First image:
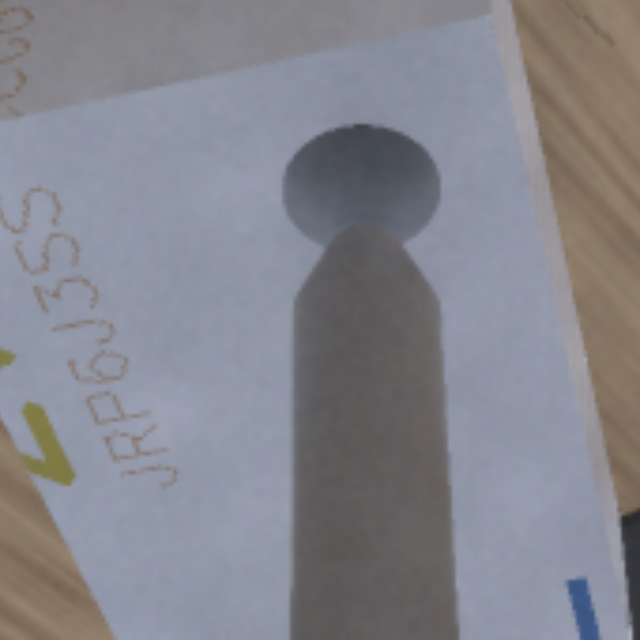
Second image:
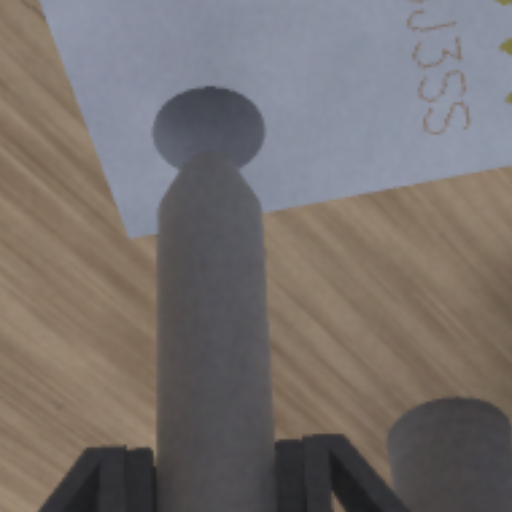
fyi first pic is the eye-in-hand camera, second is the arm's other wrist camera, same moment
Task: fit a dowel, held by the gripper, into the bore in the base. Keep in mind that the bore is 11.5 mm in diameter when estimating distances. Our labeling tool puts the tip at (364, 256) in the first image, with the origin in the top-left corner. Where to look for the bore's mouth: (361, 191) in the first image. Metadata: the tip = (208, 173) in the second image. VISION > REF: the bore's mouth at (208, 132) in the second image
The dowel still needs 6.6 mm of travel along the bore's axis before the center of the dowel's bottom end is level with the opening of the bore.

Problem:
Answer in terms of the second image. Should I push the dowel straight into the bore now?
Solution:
Yes. It's lined up and straight, so slide it straight in.
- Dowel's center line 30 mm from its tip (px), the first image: (373, 577)
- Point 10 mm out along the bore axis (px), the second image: (210, 199)
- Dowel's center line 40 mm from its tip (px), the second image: (217, 492)
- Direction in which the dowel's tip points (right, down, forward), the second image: [-0.01, -0.81, 0.59]
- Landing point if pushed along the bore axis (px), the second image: (207, 129)
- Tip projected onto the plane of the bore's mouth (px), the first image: (363, 195)
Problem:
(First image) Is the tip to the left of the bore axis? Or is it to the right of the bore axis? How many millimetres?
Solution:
0 mm
